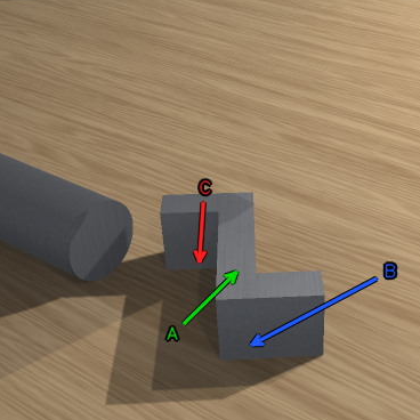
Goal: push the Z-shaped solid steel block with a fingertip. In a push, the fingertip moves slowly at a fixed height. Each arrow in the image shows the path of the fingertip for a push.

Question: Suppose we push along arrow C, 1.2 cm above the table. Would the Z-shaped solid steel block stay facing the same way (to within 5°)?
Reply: No.
